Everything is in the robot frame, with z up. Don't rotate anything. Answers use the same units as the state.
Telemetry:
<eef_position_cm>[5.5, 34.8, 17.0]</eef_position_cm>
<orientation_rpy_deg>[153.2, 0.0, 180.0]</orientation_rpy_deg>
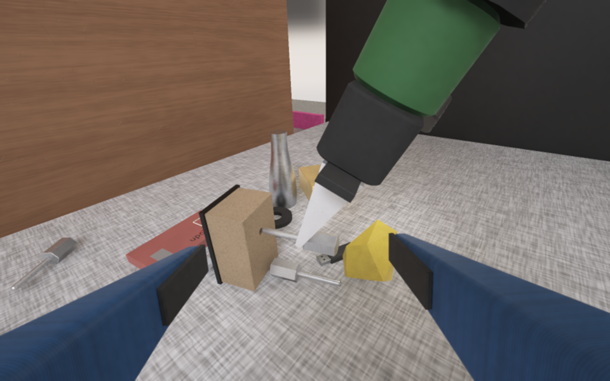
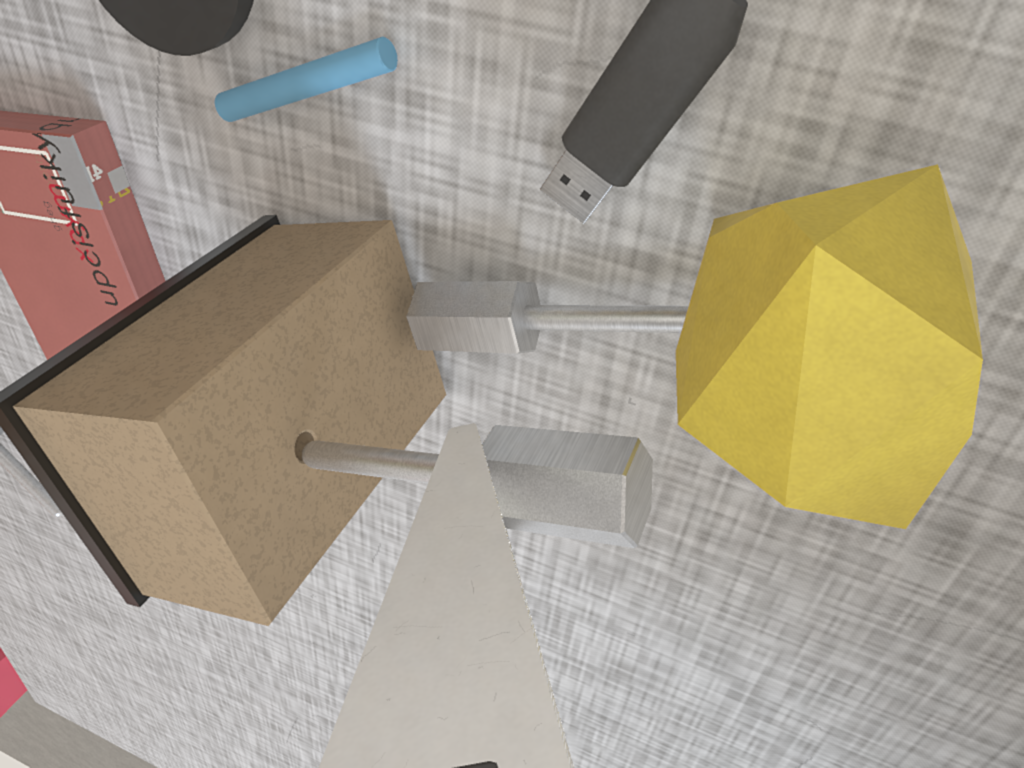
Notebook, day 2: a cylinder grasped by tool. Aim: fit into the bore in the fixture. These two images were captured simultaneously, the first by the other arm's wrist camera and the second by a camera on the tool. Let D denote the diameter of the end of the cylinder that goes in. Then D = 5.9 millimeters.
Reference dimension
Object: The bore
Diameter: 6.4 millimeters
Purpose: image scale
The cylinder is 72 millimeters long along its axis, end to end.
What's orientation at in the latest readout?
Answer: [153.2, 0.0, 180.0]
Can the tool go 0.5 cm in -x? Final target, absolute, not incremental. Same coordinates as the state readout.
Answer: [5.0, 34.8, 17.0]
